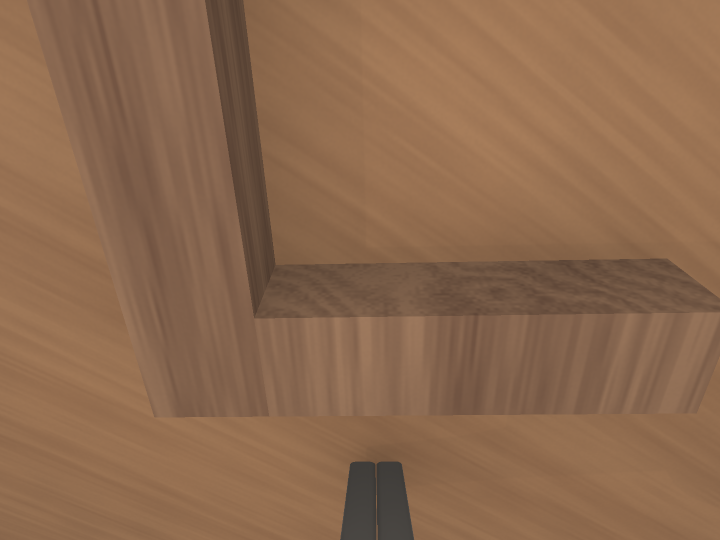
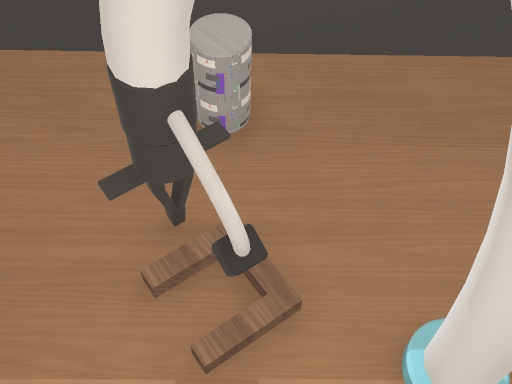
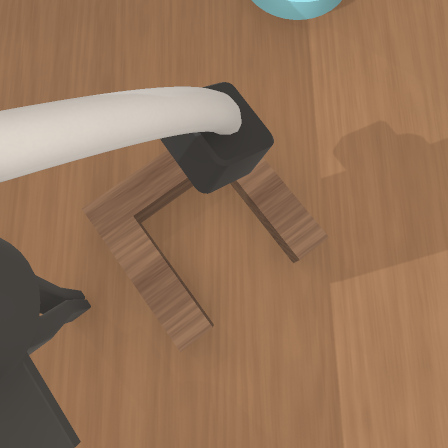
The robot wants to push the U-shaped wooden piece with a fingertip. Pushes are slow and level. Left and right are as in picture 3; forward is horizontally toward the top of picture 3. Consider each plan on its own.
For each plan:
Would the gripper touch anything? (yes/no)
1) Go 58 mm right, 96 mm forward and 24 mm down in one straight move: yes
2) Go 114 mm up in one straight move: no
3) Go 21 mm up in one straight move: no
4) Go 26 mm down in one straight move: yes
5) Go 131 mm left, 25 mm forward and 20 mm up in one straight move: yes
